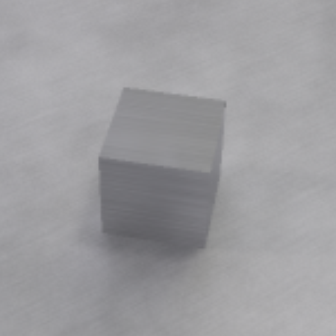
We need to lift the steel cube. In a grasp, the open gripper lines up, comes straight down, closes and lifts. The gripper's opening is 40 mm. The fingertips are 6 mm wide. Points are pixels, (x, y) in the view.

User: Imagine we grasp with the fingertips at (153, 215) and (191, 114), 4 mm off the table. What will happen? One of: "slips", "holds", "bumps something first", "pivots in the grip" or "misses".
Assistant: bumps something first
